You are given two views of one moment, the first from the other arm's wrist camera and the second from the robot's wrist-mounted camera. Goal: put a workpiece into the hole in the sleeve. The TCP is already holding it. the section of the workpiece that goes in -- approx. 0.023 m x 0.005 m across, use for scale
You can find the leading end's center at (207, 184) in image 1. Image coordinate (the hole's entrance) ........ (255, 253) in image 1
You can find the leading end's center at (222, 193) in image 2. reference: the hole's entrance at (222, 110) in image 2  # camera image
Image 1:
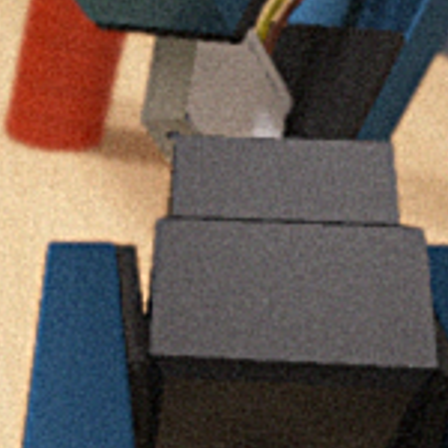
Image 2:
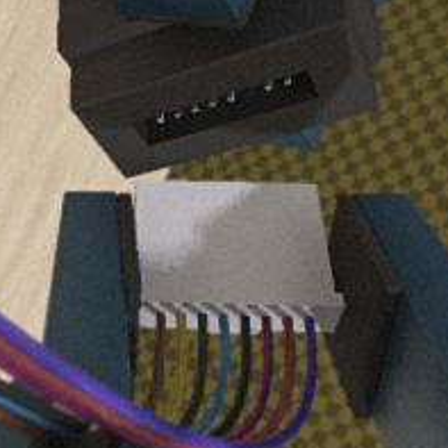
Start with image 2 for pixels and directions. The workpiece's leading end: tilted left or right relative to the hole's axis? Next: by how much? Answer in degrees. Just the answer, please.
Left, 1°
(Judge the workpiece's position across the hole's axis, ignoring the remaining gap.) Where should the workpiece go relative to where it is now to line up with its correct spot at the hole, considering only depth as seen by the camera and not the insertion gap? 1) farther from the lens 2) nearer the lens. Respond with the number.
2
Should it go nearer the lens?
Yes
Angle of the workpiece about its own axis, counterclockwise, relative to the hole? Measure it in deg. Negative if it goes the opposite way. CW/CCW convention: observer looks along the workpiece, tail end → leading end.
-28
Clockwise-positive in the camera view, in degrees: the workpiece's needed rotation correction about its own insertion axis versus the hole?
-28°
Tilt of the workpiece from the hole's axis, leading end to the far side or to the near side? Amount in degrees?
Far side, 7°
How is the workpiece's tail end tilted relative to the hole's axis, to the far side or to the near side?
Near side
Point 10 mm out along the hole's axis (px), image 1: (254, 171)
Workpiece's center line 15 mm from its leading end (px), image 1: (224, 69)
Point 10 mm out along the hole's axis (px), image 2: (226, 172)
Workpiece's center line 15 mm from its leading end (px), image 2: (231, 285)
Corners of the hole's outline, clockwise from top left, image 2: (130, 123), (307, 70), (319, 97), (147, 147)
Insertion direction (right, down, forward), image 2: [0.06, -0.87, 0.49]
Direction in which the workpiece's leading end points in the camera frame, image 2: [0.06, -0.81, 0.59]
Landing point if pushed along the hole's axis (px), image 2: (218, 134)
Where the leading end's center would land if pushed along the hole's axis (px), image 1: (207, 263)
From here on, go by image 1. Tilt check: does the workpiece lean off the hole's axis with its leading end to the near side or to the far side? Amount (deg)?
Far side, 2°
